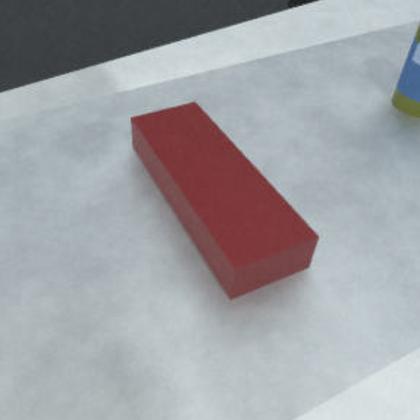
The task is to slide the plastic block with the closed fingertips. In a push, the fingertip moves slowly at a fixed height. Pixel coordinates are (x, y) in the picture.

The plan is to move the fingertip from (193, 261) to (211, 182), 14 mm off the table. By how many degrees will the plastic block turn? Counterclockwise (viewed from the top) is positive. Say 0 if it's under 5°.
15
